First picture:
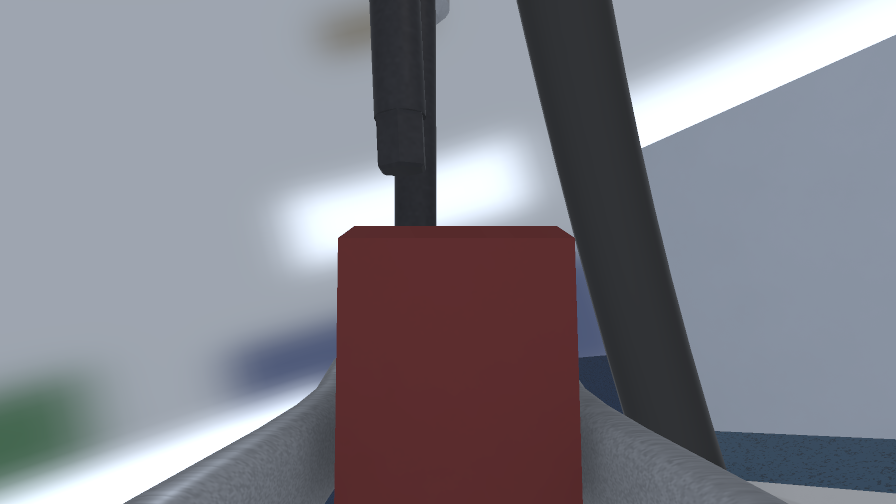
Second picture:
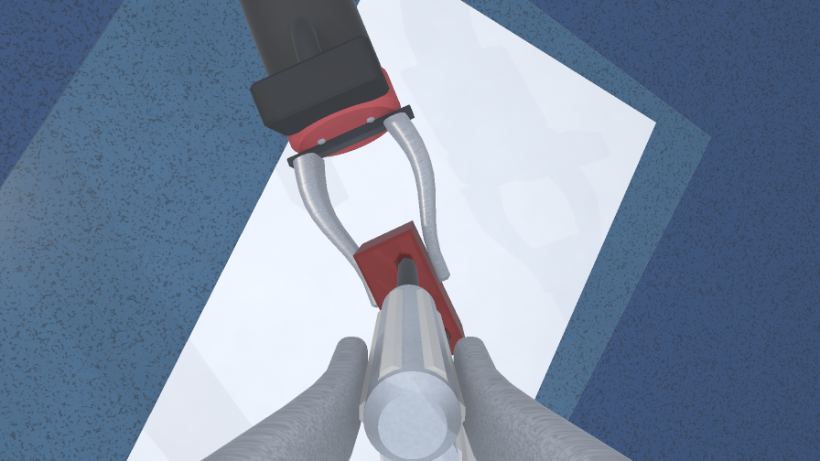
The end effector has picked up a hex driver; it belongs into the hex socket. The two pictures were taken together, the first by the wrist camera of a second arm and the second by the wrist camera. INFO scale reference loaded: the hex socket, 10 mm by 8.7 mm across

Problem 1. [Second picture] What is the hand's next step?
Swing the hex driver's back end 2 deg left, pivoting on its leading end. Turn it 4 deg counterclockwise, as seen from its back end. Move the hex driver 2 mm left and 1 mm down in the image. Then guide it straight in.
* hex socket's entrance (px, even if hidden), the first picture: (413, 236)
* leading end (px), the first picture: (402, 171)
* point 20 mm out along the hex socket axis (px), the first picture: (413, 128)
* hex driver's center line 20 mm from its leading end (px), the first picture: (397, 65)
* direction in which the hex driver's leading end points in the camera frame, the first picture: [0.05, 0.99, -0.09]
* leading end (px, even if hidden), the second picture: (407, 266)
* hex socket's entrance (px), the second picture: (404, 262)
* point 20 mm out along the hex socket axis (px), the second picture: (402, 270)
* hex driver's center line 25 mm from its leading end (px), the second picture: (407, 276)
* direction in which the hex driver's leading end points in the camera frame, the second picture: [-0.01, -0.11, 0.99]
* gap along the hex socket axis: 12 mm
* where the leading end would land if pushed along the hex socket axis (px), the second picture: (408, 261)
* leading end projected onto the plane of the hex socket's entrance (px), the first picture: (402, 236)
